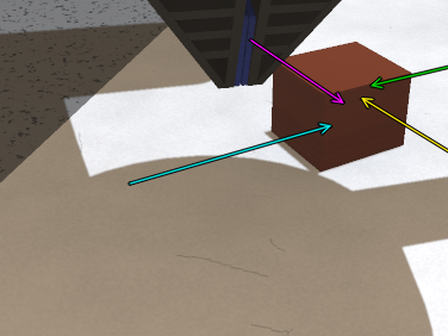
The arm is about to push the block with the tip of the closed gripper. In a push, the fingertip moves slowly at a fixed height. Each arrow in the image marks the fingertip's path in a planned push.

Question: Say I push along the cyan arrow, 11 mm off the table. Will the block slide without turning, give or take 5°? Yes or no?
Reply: No
